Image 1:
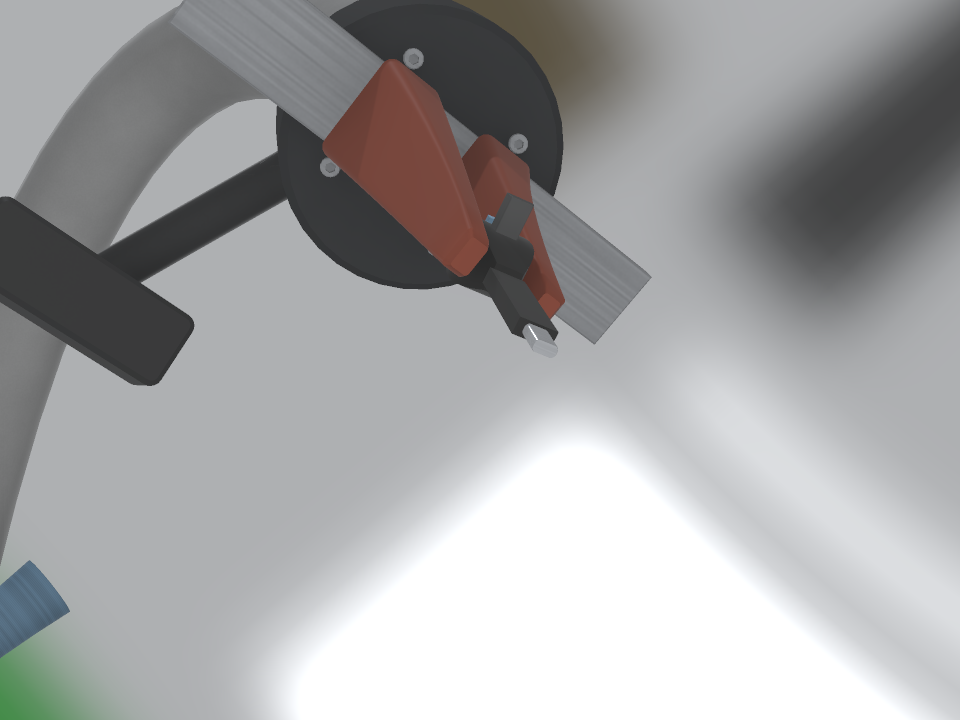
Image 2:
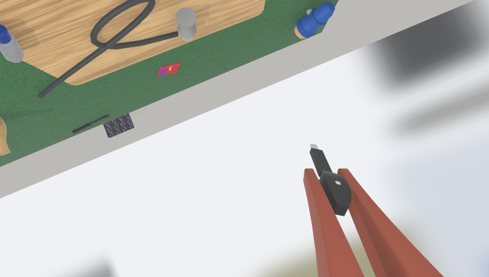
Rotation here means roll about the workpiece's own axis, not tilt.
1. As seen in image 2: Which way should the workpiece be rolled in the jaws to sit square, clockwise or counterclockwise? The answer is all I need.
counterclockwise
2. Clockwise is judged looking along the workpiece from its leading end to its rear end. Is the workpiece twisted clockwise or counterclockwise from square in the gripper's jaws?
counterclockwise
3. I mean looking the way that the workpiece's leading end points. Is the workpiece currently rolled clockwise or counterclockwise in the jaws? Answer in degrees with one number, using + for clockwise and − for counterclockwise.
13
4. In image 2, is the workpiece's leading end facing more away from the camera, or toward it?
away
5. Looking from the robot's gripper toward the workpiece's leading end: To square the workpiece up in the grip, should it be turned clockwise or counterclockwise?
counterclockwise
